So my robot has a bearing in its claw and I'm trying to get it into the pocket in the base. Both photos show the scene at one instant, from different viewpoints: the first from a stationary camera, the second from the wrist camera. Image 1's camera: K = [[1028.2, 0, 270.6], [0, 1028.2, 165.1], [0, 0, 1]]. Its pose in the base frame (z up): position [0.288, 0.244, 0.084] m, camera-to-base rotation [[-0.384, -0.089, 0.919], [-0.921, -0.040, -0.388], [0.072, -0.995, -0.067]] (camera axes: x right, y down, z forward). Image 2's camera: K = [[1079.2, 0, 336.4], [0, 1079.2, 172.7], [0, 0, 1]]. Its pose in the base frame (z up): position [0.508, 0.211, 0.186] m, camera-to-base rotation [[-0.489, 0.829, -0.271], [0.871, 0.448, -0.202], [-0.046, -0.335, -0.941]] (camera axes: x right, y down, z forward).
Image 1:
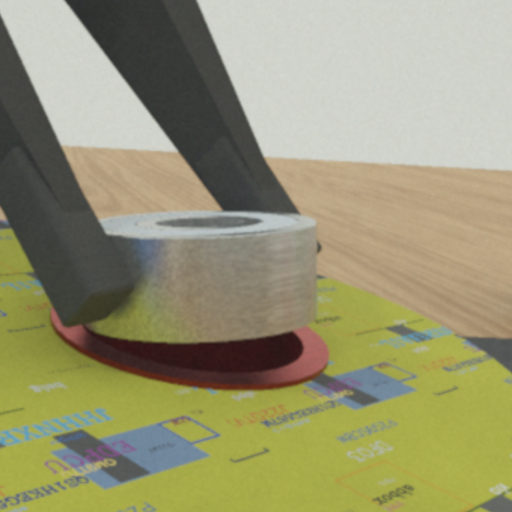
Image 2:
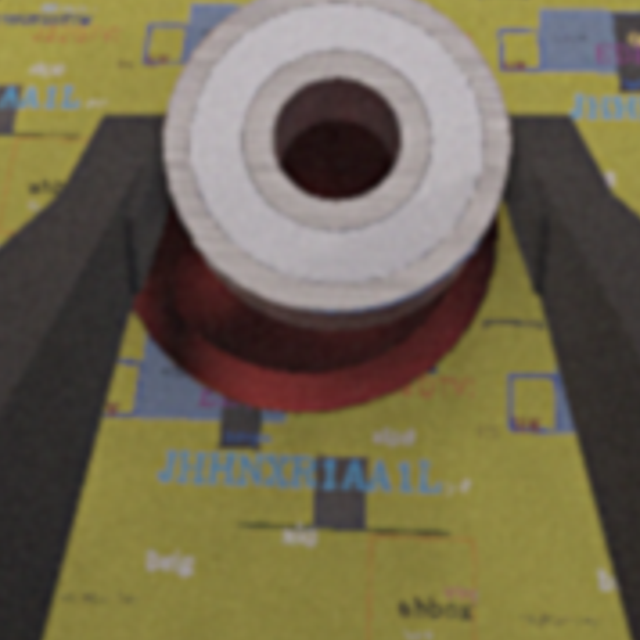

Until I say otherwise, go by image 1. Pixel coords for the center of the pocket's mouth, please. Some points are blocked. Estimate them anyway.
(192, 328)
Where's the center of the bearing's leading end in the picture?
(201, 315)
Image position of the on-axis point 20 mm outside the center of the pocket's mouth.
(209, 228)
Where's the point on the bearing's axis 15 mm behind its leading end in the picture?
(199, 235)
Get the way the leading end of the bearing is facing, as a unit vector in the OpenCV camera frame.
[0.01, 1.00, 0.06]
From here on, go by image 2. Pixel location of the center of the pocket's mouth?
(308, 224)
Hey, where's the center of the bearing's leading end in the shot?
(336, 175)
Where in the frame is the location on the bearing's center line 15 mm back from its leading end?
(336, 144)
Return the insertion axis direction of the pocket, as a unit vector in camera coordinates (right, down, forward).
[0.04, 0.46, 0.88]
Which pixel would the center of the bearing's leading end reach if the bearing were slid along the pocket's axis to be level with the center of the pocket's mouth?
(338, 190)
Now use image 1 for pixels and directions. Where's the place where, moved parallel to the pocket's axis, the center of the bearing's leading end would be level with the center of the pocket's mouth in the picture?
(196, 340)
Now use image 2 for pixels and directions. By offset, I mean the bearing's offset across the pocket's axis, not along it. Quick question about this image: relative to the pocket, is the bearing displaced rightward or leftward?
It's displaced rightward.
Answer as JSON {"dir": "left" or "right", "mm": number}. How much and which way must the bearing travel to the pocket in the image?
{"dir": "left", "mm": 4.8}
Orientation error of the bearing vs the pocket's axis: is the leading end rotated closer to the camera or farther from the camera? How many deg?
farther, 13°
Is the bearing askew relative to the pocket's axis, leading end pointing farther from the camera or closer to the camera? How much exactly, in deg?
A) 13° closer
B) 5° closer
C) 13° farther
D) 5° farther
C
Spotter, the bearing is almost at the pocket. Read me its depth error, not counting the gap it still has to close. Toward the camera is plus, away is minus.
-4.7 mm
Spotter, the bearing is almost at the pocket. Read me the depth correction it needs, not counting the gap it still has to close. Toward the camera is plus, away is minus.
+4.7 mm
